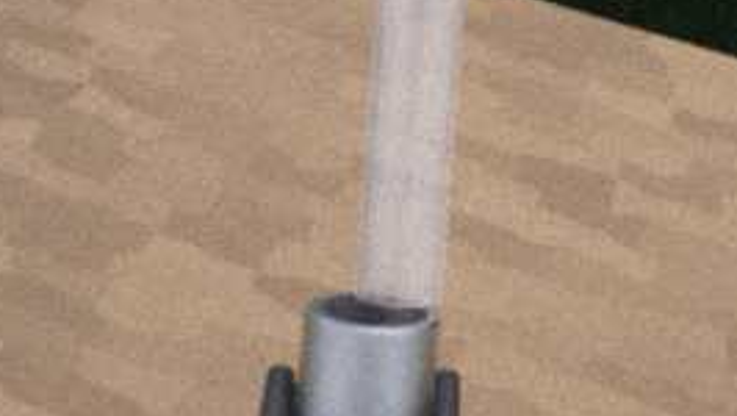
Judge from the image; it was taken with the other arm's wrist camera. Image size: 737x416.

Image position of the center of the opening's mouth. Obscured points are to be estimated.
[373, 310]

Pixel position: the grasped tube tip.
[397, 295]

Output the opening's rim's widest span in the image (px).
109 px

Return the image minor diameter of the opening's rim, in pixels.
30 px

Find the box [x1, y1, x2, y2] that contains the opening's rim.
[318, 295, 427, 326]

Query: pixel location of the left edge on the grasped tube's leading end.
[354, 292]

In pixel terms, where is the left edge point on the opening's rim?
[318, 305]

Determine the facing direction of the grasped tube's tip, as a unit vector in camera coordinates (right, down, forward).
[-0.08, 1.00, 0.00]

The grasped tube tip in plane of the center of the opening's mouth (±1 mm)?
yes

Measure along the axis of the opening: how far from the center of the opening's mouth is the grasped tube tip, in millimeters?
0.3 mm

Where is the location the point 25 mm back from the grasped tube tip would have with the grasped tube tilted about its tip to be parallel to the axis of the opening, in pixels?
[418, 78]

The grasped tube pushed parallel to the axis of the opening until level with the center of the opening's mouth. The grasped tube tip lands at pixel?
[397, 297]

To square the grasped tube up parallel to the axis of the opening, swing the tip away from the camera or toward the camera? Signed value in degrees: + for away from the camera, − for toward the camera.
-1

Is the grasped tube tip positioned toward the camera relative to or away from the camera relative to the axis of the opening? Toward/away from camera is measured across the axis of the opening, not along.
away

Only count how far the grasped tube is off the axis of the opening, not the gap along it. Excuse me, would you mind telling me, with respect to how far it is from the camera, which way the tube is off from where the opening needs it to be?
Too far from the camera
